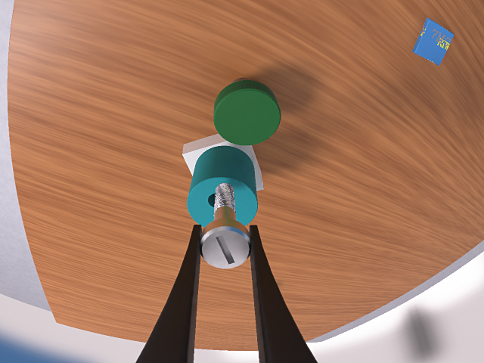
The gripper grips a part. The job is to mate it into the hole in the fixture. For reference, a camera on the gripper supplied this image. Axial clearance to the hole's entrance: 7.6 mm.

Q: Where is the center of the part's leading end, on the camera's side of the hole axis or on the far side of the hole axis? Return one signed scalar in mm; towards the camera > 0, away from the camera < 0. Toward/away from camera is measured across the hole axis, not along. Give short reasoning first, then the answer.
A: Tip at [224, 190], hole at [217, 200]
Gap along the axis ≈ 7.6 mm
Pushed straight in, it lands at [225, 184]
Its miss has a component of 17.1 px towards the camera
Scale that way ≈ 1.17 px/mm
Offset = 17.1 / 1.17 = 14.6 mm
Answer: 14.6
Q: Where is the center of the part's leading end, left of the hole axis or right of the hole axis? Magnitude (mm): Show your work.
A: Tip at [224, 190], hole at [217, 200]
Gap along the axis ≈ 7.6 mm
Pushed straight in, it lands at [225, 184]
Its miss has a component of 6.6 px right
Scale that way ≈ 1.47 px/mm
Offset = 6.6 / 1.47 = 4.5 mm
Answer: Right, 4.5 mm
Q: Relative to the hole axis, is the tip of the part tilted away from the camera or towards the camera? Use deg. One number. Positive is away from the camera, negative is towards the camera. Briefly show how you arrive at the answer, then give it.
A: If it were straight, the part would be seen about 37° from end-on
It's seen about 23° from end-on
Its rear end leans 37 - 23 = 14° towards the camera, so its tip points away from the camera
Answer: 14
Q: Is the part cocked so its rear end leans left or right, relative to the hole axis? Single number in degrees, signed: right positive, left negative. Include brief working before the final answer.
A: Tip at [224, 190]
50 mm back along its center line: [225, 231]
If it were straight, that would be at [221, 249]
The difference has a component of 2.3 px right
At about 2.03 px/mm, that's 2.3 / 2.03 = 1.1 mm
Its rear end leans asin(1.1 / 50) = 1° that way, so its tip points left
Answer: 1
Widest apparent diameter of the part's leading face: 18 px
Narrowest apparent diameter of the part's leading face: 16 px
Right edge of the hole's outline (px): [226, 201]
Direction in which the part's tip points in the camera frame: [-0.06, -0.36, 0.93]
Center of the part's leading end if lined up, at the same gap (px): [216, 207]
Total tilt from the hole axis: 14°
